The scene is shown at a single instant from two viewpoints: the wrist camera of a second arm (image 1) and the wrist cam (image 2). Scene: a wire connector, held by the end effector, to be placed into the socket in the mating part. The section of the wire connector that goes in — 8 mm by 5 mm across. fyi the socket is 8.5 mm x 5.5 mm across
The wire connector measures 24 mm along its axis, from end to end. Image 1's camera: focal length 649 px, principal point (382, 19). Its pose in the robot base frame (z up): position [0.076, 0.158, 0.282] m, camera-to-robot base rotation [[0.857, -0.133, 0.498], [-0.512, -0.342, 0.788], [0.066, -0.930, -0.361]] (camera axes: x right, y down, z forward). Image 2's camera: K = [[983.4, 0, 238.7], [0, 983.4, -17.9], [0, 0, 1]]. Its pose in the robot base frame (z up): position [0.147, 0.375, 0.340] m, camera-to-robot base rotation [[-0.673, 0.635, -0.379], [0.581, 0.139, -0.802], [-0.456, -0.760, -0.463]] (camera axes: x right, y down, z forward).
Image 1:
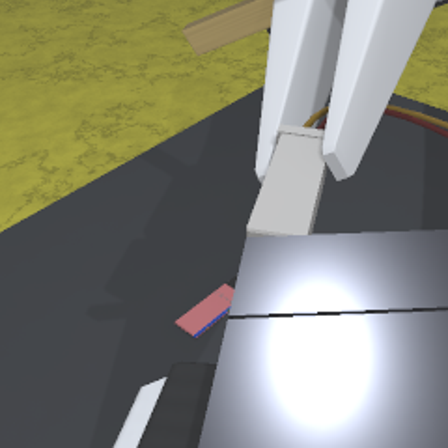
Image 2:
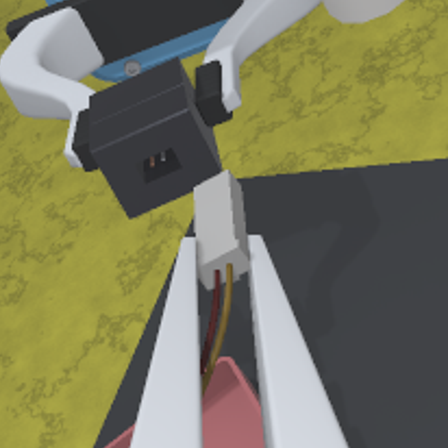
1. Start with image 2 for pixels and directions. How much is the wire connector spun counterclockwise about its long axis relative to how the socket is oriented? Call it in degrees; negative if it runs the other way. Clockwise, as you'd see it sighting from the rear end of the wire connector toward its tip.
+8
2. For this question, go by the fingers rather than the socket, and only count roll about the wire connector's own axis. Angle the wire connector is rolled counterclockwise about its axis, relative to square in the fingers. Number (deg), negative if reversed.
+31
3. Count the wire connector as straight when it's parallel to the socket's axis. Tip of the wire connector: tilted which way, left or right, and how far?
5° to the right
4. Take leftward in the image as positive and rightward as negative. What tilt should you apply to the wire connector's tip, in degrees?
5°
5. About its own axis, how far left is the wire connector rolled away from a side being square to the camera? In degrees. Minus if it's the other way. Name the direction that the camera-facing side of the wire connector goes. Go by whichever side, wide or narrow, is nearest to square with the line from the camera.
+28
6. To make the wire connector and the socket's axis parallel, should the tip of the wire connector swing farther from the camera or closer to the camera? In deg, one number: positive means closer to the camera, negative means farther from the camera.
-2
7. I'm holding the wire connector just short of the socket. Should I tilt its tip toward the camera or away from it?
Away from the camera.
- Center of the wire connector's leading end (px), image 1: (275, 248)
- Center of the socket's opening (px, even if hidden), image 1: (352, 294)
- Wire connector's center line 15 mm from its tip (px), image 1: (297, 175)
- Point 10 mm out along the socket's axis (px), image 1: (354, 231)
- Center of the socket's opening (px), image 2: (158, 166)
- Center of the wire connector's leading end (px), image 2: (217, 186)
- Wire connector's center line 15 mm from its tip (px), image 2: (221, 235)
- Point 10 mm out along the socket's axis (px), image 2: (162, 194)
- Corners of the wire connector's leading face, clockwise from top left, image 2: (193, 186), (228, 168), (241, 185), (206, 203)
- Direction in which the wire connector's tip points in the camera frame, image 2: [-0.06, -0.42, 0.90]
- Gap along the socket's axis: 10.7 mm
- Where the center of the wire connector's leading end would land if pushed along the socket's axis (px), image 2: (211, 156)
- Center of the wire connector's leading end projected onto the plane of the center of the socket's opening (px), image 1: (263, 316)
